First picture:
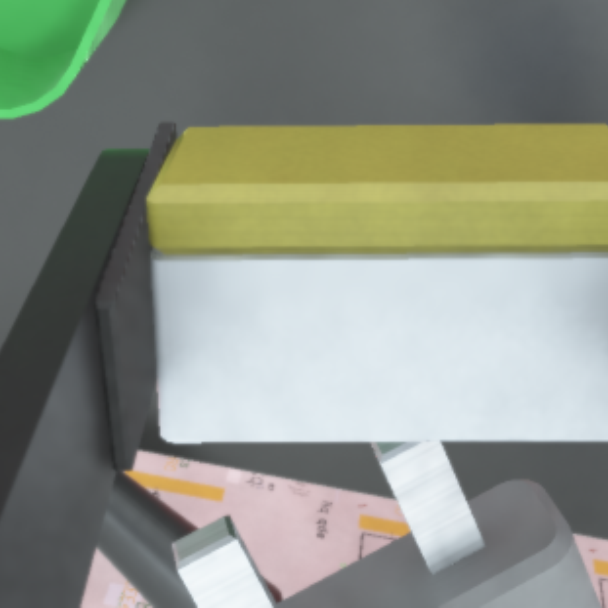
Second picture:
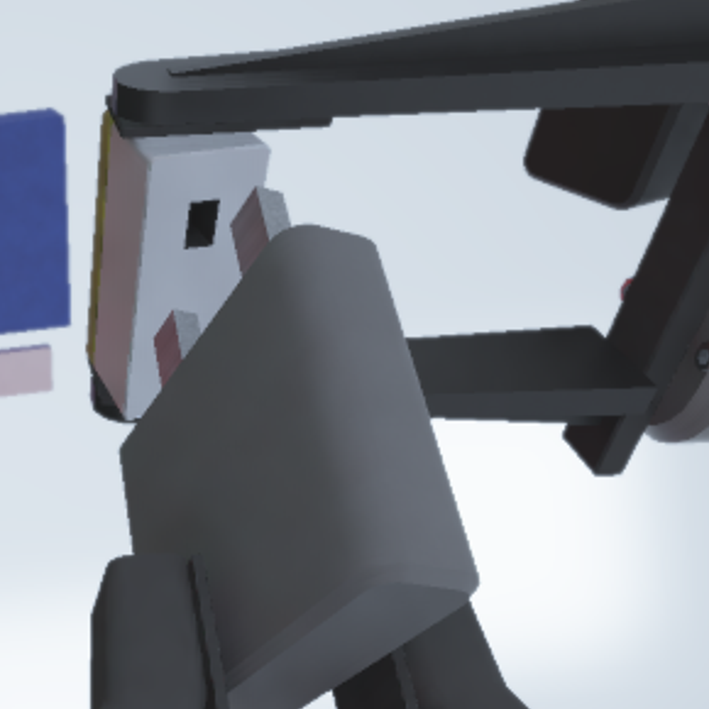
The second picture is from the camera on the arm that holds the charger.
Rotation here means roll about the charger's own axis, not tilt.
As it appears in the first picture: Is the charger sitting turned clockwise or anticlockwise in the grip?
anticlockwise
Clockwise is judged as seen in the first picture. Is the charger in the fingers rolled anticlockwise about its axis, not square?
yes
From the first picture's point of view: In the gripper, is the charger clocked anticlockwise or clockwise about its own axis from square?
anticlockwise
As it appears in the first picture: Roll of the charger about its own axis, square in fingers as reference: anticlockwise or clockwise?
anticlockwise
